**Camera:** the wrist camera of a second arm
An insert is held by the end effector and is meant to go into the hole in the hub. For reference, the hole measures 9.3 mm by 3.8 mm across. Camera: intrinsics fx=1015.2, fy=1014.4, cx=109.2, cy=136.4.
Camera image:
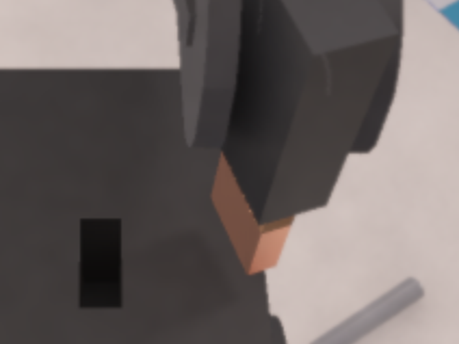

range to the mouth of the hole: 9.1 cm
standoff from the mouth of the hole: 3 mm
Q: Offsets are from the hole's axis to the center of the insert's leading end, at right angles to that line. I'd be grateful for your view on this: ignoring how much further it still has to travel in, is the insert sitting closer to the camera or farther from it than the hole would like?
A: farther
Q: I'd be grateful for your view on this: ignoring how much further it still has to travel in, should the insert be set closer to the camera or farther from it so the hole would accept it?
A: closer
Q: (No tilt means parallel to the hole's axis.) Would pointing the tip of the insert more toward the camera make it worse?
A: No
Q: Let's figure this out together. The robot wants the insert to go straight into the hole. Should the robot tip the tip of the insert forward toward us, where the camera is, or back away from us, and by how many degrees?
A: Forward toward us, 3.6 degrees.
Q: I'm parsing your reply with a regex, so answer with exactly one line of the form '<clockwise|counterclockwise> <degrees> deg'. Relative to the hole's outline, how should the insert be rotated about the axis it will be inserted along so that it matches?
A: clockwise 19.3 deg
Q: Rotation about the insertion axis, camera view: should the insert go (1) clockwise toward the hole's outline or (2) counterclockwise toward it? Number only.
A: 1
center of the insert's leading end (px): (242, 232)
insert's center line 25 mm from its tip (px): (297, 49)
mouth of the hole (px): (100, 262)
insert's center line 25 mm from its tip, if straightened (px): (279, 30)
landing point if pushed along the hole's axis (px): (238, 252)
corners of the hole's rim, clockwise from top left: (80, 218), (121, 218), (122, 308), (78, 308)
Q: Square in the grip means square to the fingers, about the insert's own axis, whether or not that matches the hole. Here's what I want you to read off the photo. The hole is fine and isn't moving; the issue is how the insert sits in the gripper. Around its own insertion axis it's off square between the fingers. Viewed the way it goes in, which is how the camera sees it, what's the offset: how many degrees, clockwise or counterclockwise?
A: 20.5 degrees counterclockwise
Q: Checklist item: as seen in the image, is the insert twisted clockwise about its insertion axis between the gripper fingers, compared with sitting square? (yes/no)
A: No
